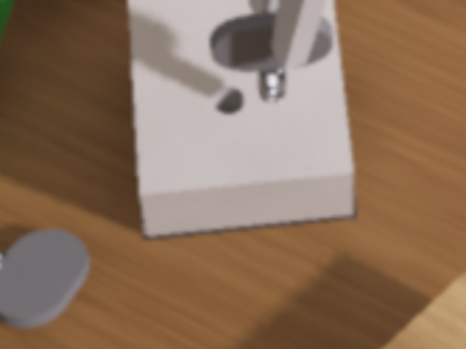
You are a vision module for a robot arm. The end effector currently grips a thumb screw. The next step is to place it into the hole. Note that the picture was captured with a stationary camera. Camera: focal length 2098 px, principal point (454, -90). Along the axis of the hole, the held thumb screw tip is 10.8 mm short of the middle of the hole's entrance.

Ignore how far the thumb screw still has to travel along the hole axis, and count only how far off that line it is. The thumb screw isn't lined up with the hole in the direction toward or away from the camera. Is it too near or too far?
Too near
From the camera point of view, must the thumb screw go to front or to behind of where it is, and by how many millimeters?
To behind, 4.6 mm
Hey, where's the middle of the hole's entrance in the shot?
(229, 100)
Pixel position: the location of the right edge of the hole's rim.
(244, 99)
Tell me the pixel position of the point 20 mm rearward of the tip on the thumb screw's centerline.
(271, 45)
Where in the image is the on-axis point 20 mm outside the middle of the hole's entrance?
(224, 56)
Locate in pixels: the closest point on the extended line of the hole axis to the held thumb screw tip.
(226, 77)
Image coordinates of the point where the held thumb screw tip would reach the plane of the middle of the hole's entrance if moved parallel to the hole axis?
(273, 115)
